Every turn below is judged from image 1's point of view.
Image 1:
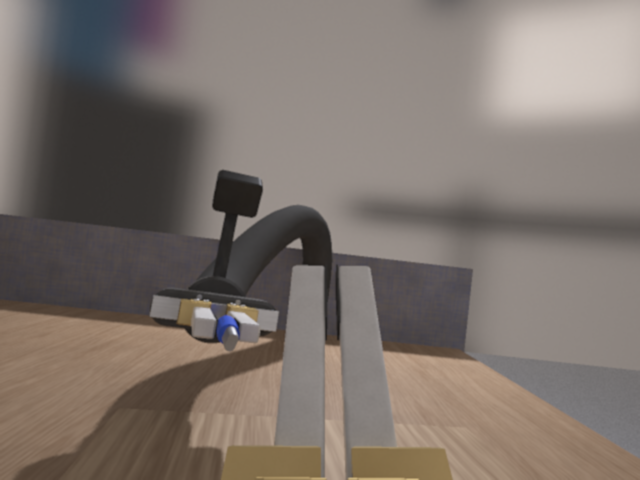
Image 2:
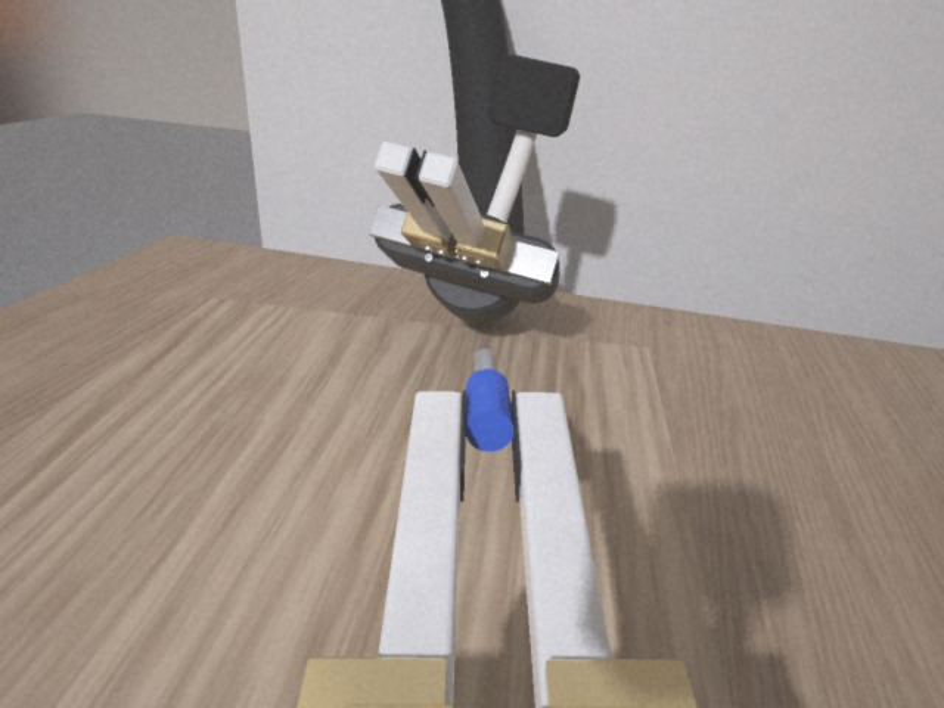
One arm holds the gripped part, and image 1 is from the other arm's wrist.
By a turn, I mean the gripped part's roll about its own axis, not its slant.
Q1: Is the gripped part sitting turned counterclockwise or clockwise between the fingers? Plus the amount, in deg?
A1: clockwise, 15 degrees
